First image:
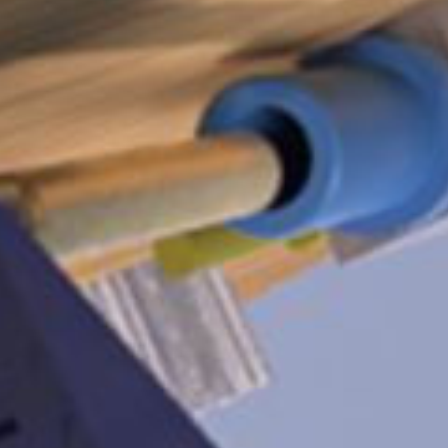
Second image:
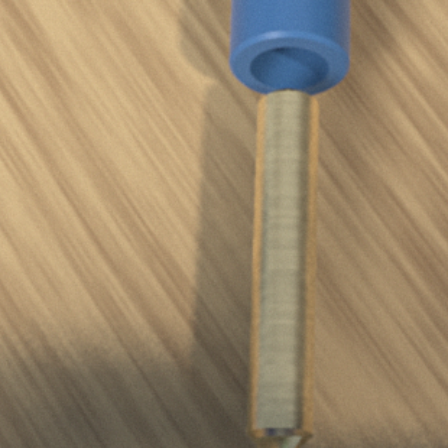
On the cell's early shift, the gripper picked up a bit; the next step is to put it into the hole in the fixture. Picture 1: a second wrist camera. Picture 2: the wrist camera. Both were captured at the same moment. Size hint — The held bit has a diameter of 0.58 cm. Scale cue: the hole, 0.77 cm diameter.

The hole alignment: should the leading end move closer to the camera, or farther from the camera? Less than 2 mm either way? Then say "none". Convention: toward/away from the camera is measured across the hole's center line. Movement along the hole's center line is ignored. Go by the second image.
none
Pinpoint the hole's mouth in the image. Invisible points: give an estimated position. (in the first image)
[263, 157]
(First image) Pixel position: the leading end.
[244, 171]
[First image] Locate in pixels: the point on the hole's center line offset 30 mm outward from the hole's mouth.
[52, 199]
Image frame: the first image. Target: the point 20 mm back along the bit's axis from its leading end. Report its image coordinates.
[108, 201]
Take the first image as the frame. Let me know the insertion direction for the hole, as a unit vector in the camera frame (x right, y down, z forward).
[0.50, -0.14, 0.86]
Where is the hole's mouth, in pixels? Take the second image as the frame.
[289, 69]
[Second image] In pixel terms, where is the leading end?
[288, 101]
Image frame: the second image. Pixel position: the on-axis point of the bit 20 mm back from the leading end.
[283, 300]
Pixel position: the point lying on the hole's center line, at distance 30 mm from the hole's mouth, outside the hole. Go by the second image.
[282, 368]
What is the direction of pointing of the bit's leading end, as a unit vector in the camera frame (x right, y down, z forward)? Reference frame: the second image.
[0.03, -0.97, 0.26]
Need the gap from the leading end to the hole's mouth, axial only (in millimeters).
3.8
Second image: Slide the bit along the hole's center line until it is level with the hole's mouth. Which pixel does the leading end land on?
[289, 64]
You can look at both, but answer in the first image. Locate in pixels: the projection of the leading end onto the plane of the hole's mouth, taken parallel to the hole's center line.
[267, 167]
